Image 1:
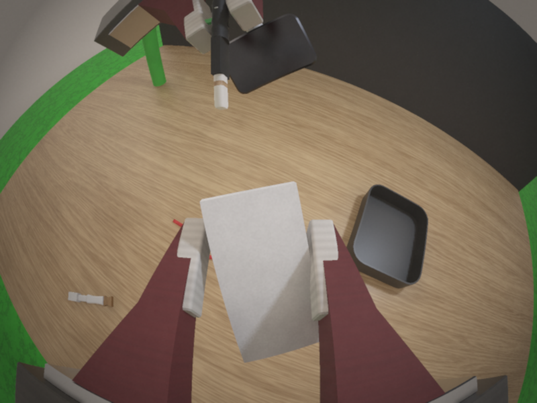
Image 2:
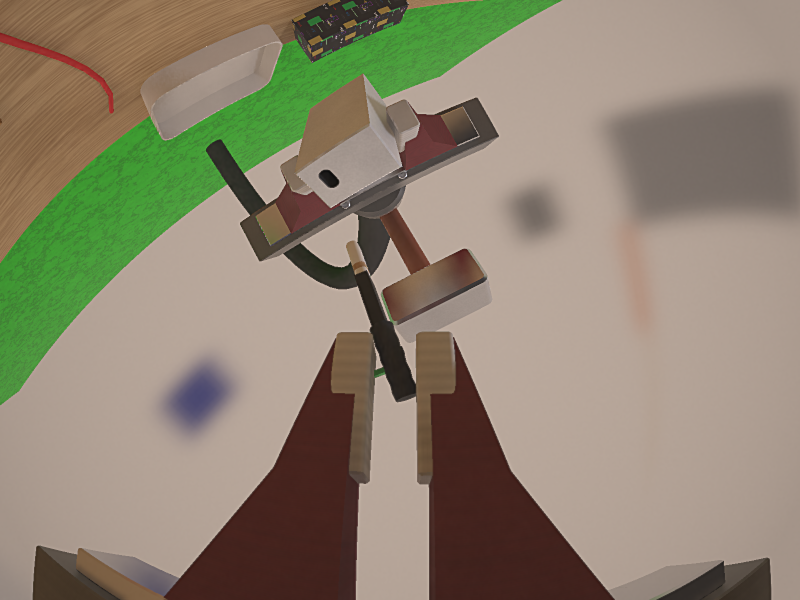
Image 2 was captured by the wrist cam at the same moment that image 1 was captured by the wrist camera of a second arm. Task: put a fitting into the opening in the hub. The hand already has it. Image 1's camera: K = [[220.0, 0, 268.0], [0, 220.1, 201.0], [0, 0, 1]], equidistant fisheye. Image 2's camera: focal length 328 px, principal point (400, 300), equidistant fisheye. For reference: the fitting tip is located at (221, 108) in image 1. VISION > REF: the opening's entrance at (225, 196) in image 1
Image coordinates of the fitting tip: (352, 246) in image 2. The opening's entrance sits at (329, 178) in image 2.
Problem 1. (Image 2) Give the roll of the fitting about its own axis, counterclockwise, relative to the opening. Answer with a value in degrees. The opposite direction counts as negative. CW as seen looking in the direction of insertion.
-19
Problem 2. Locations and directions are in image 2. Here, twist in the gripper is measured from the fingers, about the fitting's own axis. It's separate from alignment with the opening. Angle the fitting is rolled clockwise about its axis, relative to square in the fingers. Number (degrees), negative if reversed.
-6
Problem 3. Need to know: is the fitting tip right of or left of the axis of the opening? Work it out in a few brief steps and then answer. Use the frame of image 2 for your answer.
Tip at (352, 246), opening at (329, 178)
Gap along the axis ≈ 27.4 mm
Pushed straight in, it lands at (350, 187)
Its miss has a component of 21.9 px right
Scale that way ≈ 3.12 px/mm
Offset = 21.9 / 3.12 = 7.0 mm
So: right
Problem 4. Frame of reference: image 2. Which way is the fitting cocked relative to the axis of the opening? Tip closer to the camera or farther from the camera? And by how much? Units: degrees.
9° closer
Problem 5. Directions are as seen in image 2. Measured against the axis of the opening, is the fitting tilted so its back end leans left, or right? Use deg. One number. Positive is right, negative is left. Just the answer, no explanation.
14
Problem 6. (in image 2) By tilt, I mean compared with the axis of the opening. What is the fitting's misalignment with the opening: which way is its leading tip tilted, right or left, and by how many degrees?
Left, 14 degrees
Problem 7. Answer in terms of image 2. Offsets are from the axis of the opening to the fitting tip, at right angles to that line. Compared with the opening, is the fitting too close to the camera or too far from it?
Too far
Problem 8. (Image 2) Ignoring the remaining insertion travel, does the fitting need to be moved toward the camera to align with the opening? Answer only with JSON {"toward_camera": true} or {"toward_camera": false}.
{"toward_camera": true}
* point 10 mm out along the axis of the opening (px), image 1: (219, 166)
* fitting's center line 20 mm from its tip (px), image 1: (220, 52)
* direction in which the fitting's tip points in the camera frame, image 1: [0.04, 0.97, 0.26]
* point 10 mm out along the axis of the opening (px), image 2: (327, 197)
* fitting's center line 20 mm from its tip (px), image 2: (376, 312)
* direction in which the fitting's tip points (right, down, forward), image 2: [-0.34, -0.86, 0.38]
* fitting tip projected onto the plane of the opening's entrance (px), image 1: (236, 192)
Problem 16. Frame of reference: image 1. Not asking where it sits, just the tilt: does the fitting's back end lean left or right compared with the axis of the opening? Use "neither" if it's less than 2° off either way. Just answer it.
right
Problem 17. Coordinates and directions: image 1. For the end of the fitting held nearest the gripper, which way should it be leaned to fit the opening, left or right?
left
